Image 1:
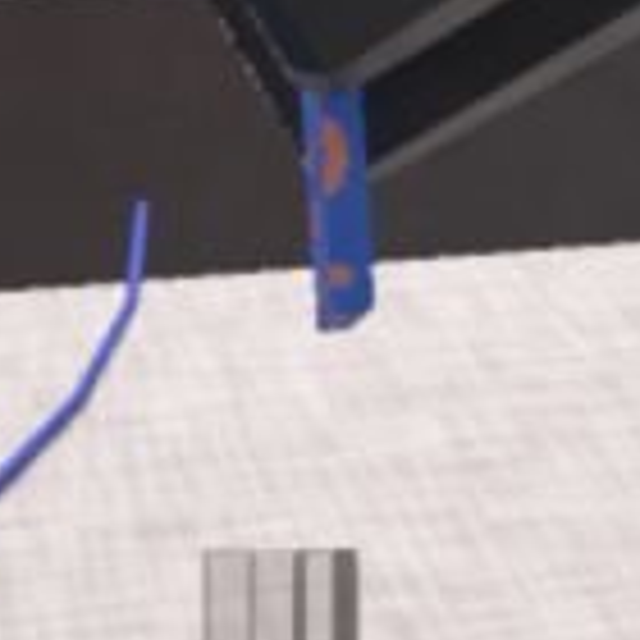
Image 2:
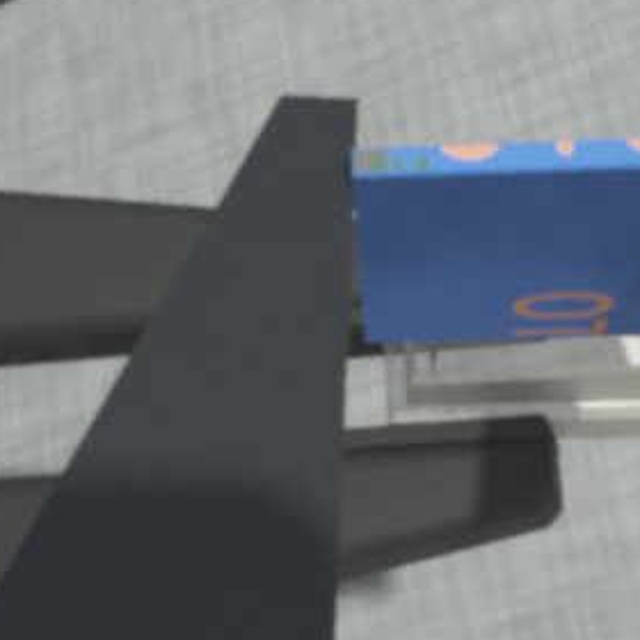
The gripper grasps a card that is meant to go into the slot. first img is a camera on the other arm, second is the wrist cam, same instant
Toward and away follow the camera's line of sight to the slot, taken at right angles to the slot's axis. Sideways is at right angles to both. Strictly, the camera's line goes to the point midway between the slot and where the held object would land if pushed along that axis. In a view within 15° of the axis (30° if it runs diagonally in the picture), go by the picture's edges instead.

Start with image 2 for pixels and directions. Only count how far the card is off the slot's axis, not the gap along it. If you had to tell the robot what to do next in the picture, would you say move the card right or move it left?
I'd say move it right.
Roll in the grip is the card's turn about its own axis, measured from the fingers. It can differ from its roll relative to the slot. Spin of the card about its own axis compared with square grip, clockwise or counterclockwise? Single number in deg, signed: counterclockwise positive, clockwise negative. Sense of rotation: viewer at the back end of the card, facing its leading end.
4
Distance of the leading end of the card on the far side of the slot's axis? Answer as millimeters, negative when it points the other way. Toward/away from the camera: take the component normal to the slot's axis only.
-6.9
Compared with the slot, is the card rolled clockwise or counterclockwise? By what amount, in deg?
0°
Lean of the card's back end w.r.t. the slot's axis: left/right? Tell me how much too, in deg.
left, 4°
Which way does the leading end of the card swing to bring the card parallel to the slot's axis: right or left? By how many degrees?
left, 4°
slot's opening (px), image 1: (274, 550)
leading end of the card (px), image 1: (343, 323)
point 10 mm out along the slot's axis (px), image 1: (273, 364)
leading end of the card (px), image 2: (508, 328)
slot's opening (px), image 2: (572, 324)
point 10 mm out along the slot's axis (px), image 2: (590, 290)
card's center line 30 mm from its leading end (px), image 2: (535, 168)
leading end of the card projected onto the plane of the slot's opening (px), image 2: (493, 365)
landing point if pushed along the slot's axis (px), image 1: (347, 548)
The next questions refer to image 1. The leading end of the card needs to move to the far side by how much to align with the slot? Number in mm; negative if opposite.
7.5
